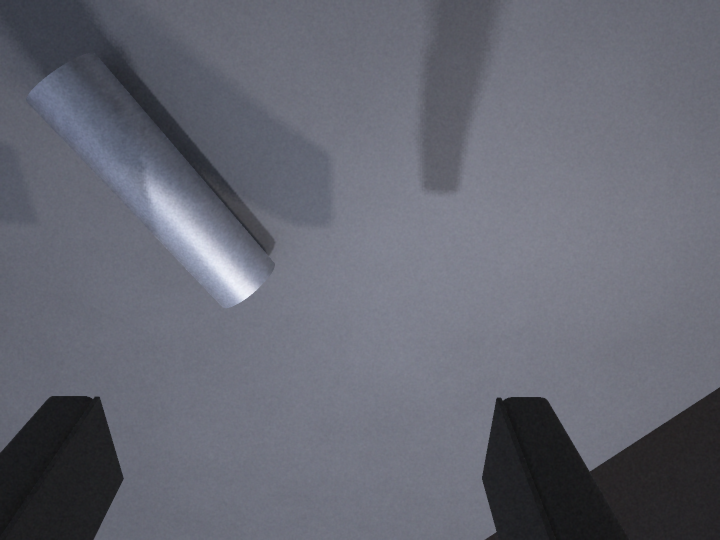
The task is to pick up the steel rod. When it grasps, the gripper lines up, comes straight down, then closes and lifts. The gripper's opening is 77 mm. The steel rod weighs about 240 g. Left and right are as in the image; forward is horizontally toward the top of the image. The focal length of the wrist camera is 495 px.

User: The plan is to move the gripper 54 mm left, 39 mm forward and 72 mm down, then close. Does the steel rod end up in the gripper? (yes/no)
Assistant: yes

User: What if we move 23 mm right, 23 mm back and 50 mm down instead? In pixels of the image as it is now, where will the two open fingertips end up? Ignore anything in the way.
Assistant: (272, 372) and (515, 372)

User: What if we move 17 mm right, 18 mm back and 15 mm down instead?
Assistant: (224, 448) and (532, 448)

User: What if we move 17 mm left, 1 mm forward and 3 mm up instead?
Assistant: (18, 446) and (408, 447)
